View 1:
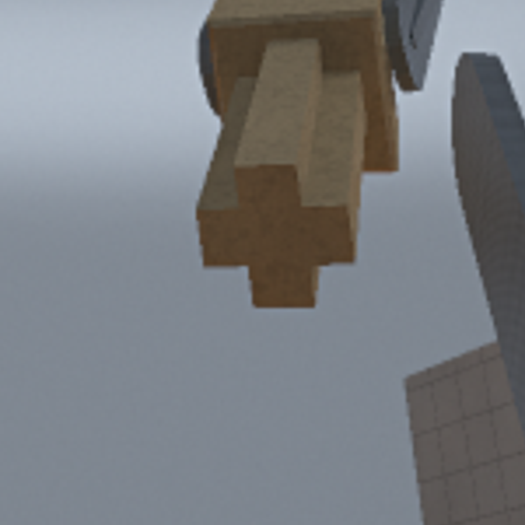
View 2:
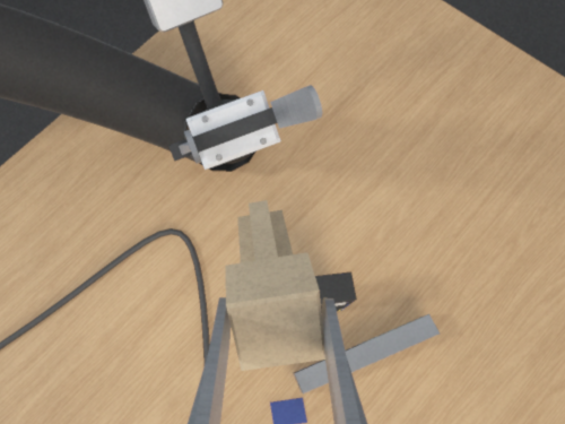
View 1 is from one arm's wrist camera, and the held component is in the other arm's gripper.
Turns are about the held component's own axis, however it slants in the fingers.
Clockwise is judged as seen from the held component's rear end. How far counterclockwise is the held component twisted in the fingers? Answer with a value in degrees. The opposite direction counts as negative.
7.1

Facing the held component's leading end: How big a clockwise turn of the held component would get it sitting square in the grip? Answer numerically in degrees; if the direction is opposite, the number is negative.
-7.1

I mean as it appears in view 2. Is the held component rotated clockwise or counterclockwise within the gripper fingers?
counterclockwise

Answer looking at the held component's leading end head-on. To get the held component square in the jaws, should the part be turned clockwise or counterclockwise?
counterclockwise

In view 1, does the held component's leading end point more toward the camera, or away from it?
toward
